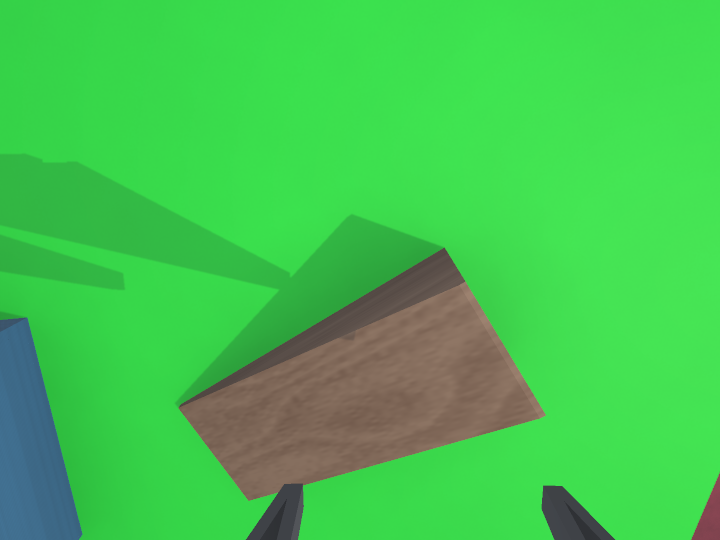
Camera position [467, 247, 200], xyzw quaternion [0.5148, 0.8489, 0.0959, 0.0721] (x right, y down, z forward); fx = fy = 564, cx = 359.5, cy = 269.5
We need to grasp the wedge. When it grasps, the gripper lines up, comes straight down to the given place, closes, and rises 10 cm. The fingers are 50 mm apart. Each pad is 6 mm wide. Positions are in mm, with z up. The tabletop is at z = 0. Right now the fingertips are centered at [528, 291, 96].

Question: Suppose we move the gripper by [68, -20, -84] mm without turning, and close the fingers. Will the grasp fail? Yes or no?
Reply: Yes
